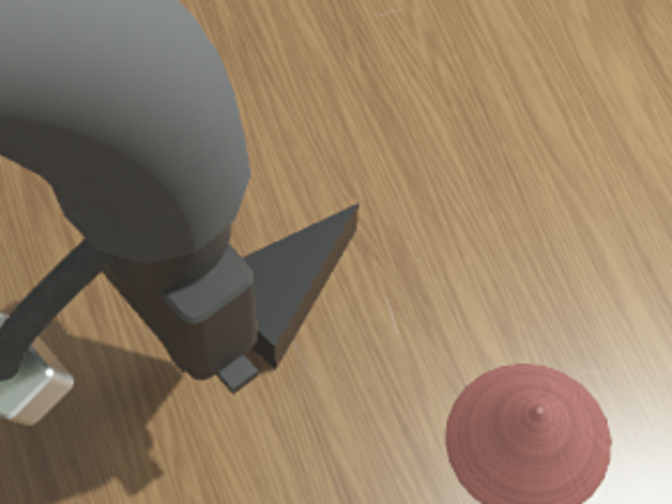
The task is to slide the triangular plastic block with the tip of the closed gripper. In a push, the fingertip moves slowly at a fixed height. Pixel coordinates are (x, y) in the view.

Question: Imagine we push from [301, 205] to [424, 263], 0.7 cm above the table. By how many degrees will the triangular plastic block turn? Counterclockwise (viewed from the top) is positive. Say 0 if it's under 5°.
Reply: -26

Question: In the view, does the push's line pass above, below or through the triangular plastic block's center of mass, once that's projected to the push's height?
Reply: Above it

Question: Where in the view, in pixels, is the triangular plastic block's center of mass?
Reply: [279, 287]

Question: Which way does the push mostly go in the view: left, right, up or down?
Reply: right
